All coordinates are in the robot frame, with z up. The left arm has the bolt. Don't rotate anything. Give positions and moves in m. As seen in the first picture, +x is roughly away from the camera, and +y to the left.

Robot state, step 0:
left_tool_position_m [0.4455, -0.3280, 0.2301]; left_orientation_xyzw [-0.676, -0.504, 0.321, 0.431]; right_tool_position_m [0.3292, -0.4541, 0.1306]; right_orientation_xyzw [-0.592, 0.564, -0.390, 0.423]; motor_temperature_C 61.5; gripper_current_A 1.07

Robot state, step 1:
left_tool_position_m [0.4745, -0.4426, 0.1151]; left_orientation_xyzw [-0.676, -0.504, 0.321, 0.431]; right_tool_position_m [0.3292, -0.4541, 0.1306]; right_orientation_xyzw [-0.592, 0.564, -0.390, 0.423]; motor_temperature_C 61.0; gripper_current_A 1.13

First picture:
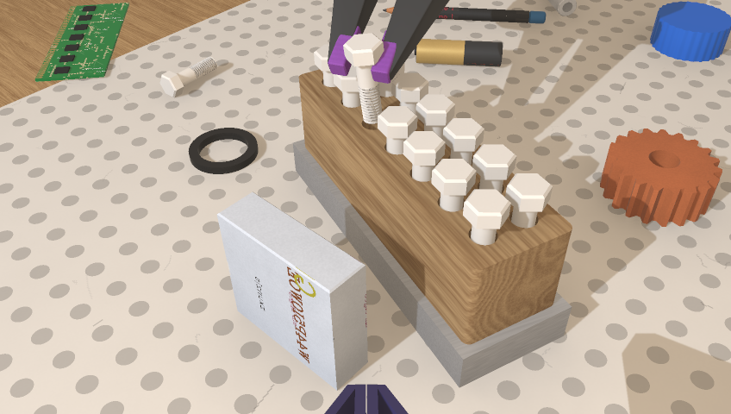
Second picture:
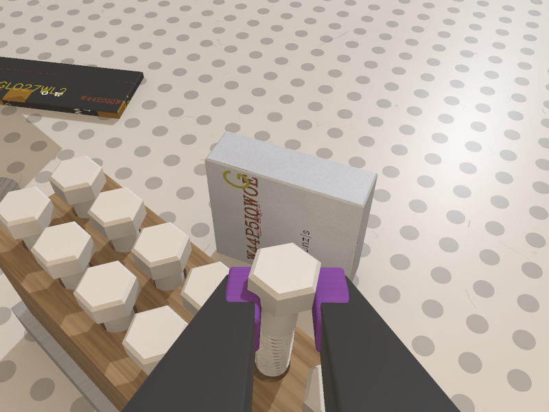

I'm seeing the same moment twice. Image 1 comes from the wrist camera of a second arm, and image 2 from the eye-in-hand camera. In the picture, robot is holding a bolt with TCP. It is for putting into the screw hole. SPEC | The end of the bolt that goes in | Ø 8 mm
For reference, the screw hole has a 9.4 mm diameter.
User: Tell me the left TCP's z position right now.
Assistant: 0.1151 m

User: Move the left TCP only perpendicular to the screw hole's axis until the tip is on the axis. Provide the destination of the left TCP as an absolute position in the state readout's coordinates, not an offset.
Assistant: [0.4739, -0.4429, 0.1151]

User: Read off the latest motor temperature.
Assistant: 61.0 C
